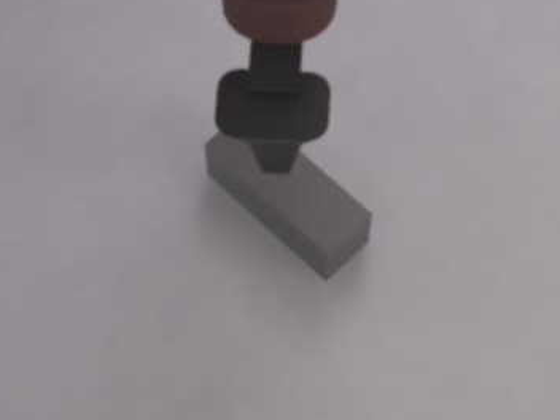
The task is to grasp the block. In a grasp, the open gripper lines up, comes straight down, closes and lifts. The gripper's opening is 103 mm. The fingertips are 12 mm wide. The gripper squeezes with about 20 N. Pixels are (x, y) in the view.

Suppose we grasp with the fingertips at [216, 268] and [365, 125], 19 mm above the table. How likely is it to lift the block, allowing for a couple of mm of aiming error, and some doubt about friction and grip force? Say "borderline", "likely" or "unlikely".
likely
